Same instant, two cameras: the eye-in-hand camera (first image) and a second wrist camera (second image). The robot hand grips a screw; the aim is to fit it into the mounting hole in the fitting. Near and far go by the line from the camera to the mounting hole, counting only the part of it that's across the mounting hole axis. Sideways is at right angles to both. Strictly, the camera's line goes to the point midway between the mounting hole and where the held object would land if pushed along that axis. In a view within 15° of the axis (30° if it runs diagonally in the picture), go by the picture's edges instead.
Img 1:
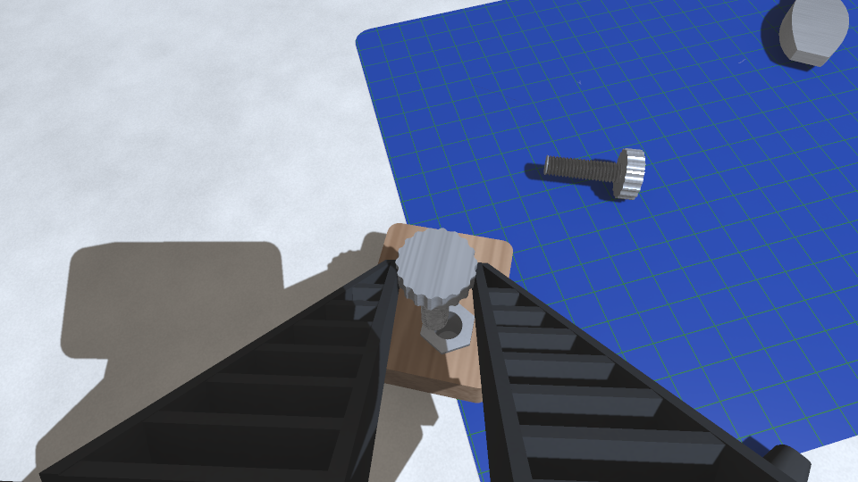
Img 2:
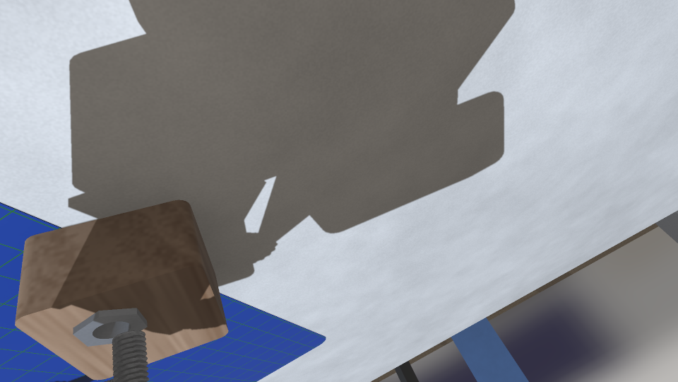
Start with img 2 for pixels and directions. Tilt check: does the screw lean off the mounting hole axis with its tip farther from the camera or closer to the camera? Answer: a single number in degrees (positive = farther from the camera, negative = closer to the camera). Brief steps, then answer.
If it were straight, the screw would be seen about 64° from end-on
It's seen about 68° from end-on
Its rear end leans 68 - 64 = 4° farther from the camera, so its tip points closer to the camera
So: -4
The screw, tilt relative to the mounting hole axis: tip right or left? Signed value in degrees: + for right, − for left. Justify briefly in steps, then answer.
Tip at (129, 336)
10 mm back along its center line: (131, 375)
If it were straight, that would be at (131, 374)
The difference has a component of 0.5 px left
At about 4.72 px/mm, that's 0.5 / 4.72 = 0.1 mm
Its rear end leans asin(0.1 / 10) = 1° that way, so its tip points right
So: +1
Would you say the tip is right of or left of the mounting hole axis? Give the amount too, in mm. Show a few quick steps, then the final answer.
Tip at (129, 336), mounting hole at (112, 330)
Gap along the axis ≈ 3.2 mm
Pushed straight in, it lands at (128, 325)
Its miss has a component of 16.6 px right
Scale that way ≈ 4.41 px/mm
Offset = 16.6 / 4.41 = 3.8 mm
So: right, 3.8 mm
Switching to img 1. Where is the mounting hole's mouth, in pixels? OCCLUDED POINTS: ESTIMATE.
(447, 325)
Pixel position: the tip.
(434, 318)
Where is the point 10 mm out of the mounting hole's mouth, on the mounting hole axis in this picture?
(447, 313)
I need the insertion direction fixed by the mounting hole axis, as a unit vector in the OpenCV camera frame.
[0.04, 0.47, 0.88]
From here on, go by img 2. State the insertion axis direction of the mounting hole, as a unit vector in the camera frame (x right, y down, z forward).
[-0.38, -0.71, 0.59]
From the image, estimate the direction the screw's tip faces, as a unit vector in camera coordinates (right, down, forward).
[-0.35, -0.76, 0.54]
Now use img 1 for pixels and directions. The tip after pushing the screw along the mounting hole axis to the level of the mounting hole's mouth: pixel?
(435, 322)
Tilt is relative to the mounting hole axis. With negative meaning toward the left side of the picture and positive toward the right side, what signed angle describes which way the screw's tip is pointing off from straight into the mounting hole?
-3°
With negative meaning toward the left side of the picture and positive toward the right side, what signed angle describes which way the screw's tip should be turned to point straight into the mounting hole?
+3°
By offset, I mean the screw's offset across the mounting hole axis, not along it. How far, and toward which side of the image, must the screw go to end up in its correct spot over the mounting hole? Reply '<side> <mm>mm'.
right 3.7mm
